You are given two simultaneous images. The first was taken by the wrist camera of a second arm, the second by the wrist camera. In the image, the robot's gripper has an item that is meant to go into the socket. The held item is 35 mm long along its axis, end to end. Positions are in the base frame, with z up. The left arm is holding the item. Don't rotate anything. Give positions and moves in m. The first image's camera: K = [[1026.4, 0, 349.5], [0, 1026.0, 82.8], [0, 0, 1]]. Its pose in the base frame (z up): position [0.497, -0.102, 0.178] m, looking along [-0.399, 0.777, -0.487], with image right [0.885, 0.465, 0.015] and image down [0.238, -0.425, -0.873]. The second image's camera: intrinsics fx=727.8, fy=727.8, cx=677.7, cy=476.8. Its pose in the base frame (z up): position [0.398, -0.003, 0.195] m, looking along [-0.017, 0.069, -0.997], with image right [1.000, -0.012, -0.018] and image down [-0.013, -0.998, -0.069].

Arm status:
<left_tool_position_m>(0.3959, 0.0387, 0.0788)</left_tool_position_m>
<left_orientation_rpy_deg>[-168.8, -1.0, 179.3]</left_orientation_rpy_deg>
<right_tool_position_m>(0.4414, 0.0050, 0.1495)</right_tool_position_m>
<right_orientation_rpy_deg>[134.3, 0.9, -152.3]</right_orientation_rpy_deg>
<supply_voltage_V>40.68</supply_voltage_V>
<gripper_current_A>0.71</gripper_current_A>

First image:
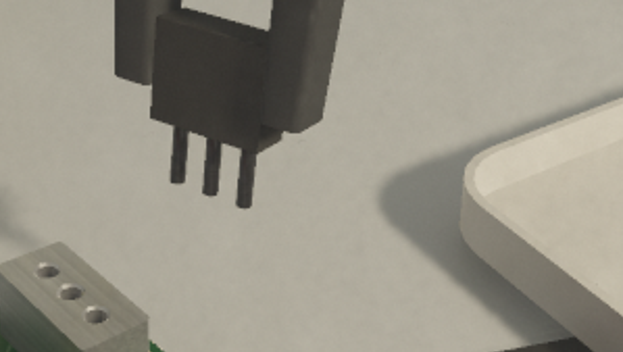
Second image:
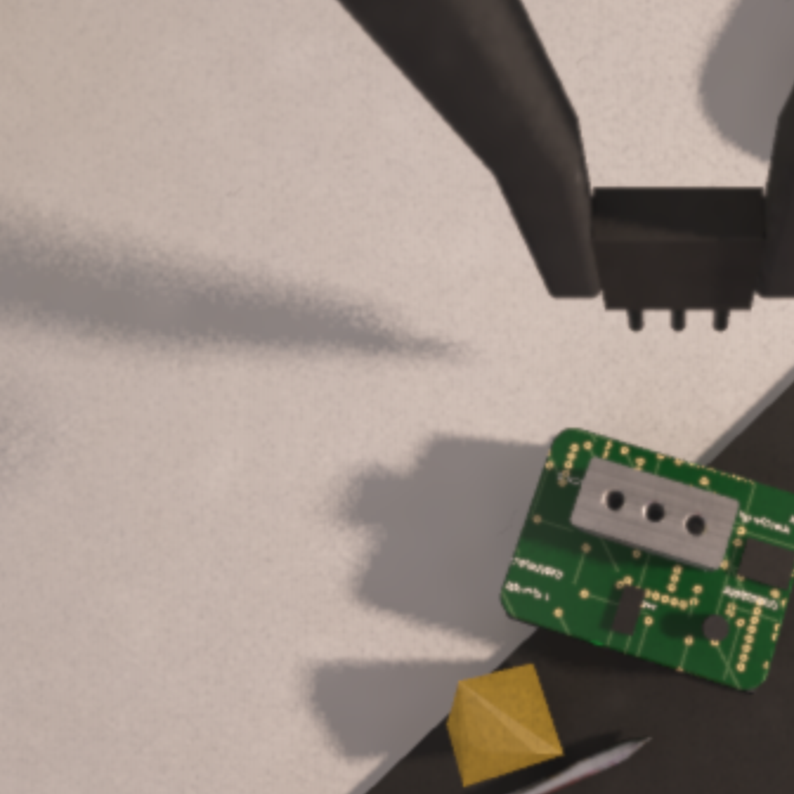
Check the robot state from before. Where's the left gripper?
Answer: (0.3959, 0.0387, 0.0788)

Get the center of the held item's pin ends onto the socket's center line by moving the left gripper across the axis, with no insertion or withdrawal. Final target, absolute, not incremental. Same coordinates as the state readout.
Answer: (0.3913, 0.0034, 0.0825)

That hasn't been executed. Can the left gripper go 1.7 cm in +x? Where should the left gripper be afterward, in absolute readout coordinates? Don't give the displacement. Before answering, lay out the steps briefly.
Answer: Now at (0.3959, 0.0387, 0.0788)
Move by (0.0170, 0.0000, 0.0000)
x: 0.3959 + 0.0170 = 0.4129
y: 0.0387 + 0.0000 = 0.0387
z: 0.0788 + 0.0000 = 0.0788
=> (0.4129, 0.0387, 0.0788)
